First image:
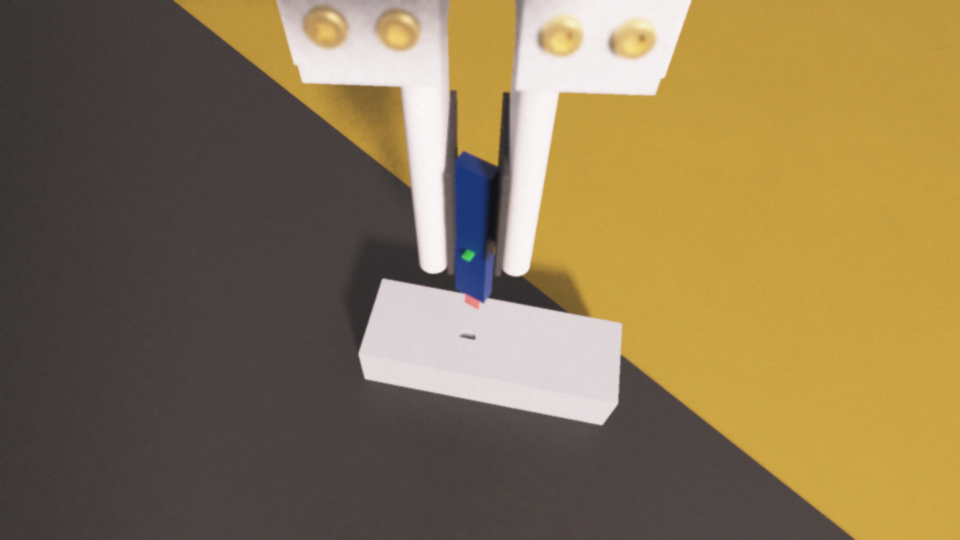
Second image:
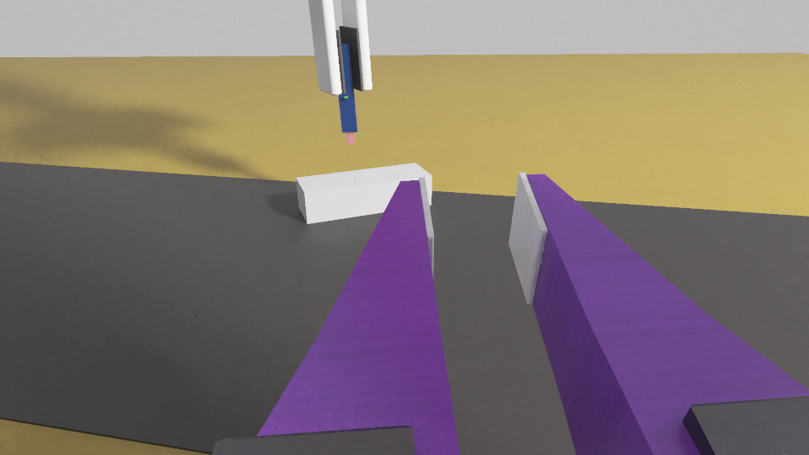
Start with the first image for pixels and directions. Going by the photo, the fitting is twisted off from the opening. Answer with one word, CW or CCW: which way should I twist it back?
CCW
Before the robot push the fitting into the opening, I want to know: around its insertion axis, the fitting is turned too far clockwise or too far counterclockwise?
Too far clockwise
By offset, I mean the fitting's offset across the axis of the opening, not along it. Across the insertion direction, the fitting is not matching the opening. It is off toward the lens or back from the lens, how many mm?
Toward the lens, 1.3 mm.
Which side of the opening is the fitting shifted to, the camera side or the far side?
The camera side, 1.3 mm.
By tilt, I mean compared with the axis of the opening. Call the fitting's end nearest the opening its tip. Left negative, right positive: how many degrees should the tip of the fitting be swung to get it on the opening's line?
-2.3°
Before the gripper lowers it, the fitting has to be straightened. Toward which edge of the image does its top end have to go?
Right
